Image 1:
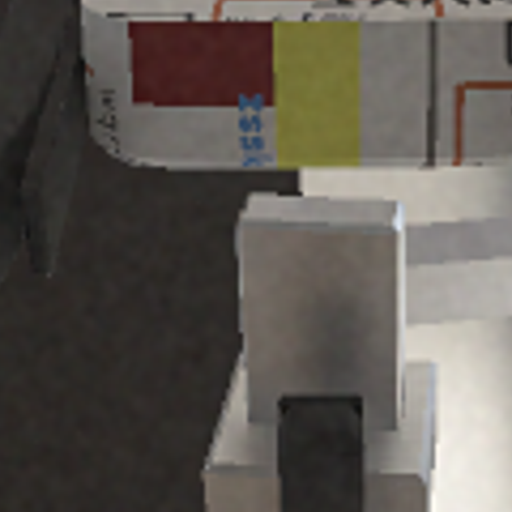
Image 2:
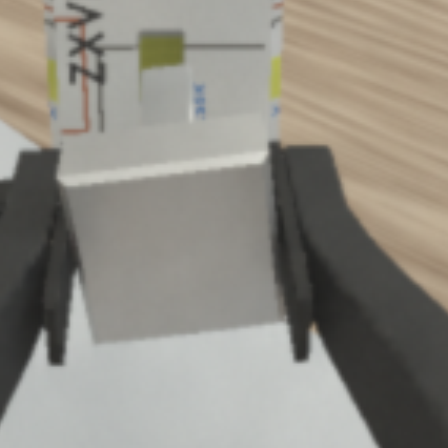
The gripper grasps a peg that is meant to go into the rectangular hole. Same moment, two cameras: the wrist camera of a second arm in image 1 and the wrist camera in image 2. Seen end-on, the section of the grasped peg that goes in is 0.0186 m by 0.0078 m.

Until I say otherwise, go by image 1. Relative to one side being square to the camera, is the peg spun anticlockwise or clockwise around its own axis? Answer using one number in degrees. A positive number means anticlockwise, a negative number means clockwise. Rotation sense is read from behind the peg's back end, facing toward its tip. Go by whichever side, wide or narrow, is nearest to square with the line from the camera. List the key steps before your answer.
Across its tip, its midline runs from (246, 206) to (396, 212)
Square to the camera, that would run from (245, 210) to (396, 207)
So it's rolled about 8° anticlockwise
So: 8
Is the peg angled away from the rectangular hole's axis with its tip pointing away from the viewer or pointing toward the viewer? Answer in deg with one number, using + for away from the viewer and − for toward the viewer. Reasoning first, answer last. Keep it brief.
Tip at (321, 209)
20 mm back along its center line: (325, 356)
If it were straight, that would be at (324, 356)
The difference has a component of 0.7 px away from the viewer
At about 4.5 px/mm, that's 0.7 / 4.5 = 0.2 mm
Its back end leans asin(0.2 / 20) = 1° that way, so its tip points toward the viewer
So: -1
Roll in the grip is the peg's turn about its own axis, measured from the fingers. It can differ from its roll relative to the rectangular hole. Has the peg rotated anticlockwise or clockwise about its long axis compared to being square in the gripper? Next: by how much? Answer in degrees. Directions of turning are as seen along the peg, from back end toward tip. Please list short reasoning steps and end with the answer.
Across its tip, its midline runs from (246, 206) to (396, 212)
Square in the fingers, that would run from (245, 210) to (396, 208)
So it's rolled about 7° anticlockwise
So: Anticlockwise, 7°
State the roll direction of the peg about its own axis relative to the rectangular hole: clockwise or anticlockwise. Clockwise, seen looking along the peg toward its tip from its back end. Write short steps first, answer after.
Across its tip, its midline runs from (246, 206) to (396, 212)
Matched to the rectangular hole, that would run from (245, 210) to (396, 208)
So it's rolled about 7° anticlockwise
So: Anticlockwise
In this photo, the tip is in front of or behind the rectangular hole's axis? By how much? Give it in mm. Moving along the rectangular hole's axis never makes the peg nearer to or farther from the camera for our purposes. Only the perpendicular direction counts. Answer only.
Behind, 1.8 mm
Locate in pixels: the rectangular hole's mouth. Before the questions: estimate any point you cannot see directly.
(319, 97)
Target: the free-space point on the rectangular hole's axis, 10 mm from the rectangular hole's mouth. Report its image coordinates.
(321, 179)
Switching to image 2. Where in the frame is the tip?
(172, 118)
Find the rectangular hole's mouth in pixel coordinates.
(162, 81)
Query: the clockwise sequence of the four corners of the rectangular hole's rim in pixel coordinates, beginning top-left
(137, 30), (185, 29), (185, 130), (140, 130)
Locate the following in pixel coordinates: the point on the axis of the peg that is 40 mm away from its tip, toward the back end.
(176, 253)
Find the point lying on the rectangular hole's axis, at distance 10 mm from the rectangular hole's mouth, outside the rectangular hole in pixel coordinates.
(161, 105)
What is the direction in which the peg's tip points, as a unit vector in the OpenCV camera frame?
[-0.08, -0.45, 0.89]
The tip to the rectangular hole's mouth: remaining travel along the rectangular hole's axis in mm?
14.6 mm
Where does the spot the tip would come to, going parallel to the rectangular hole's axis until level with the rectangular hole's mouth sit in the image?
(172, 81)
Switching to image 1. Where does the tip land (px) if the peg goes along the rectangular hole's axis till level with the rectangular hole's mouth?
(319, 90)
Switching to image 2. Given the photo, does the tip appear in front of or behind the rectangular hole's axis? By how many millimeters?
0.0 mm
